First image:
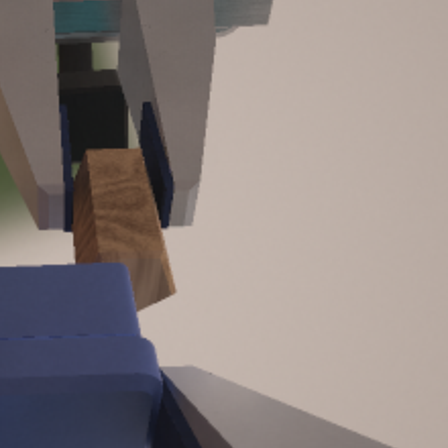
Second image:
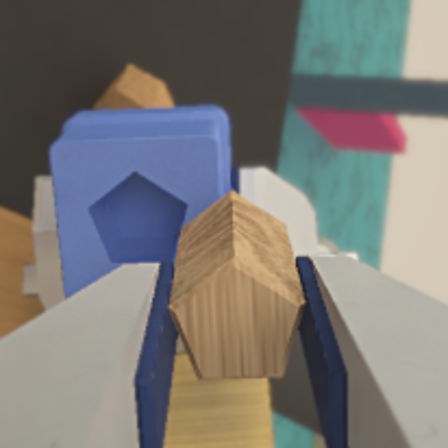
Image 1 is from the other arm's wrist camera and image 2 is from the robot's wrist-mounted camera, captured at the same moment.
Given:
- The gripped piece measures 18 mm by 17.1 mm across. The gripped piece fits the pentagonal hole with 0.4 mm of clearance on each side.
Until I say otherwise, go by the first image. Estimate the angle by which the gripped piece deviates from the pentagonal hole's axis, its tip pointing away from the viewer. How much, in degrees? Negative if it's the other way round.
-1

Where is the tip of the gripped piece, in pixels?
(128, 286)

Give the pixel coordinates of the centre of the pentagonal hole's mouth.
(31, 330)

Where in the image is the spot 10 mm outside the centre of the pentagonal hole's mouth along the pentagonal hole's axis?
(29, 288)

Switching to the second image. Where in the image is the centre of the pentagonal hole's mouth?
(138, 222)

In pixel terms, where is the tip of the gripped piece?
(233, 240)

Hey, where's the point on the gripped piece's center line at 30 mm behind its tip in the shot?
(237, 316)

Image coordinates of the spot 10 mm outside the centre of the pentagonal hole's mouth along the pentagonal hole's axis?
(131, 241)

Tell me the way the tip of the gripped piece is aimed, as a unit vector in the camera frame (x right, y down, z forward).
[0.01, -0.20, 0.98]

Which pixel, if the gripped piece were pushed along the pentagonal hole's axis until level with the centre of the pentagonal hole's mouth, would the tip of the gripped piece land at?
(234, 224)

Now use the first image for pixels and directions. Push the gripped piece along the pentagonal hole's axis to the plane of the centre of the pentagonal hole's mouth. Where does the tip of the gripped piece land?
(135, 322)
